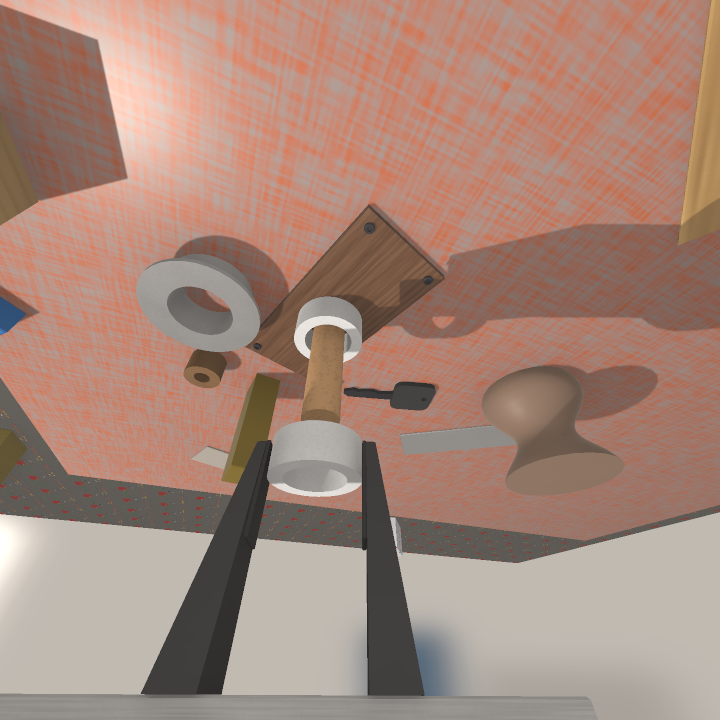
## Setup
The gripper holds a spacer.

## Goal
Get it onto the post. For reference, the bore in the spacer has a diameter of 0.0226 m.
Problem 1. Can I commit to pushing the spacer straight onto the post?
Yes. It's lined up and straight, so slide it straight on.
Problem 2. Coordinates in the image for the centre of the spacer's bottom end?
[318, 442]
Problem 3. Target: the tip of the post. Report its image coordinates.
[320, 419]
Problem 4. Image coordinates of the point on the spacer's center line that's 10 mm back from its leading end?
[316, 468]
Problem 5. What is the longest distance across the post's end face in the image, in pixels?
39 px
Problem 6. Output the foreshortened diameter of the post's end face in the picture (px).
20 px
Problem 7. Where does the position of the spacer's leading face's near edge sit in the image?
[320, 419]
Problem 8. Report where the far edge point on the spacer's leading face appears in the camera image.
[316, 461]
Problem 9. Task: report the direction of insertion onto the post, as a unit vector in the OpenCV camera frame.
[0.00, -0.75, 0.67]
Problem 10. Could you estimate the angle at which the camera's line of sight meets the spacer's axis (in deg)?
62.9 deg
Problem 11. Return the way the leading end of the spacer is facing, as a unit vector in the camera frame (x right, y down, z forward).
[0.00, -0.75, 0.67]
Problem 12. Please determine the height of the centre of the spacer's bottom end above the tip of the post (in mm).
9 mm
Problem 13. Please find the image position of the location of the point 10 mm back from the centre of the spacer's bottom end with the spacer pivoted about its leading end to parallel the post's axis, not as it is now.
[316, 468]
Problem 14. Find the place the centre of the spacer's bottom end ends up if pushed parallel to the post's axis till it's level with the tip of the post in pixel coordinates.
[320, 421]
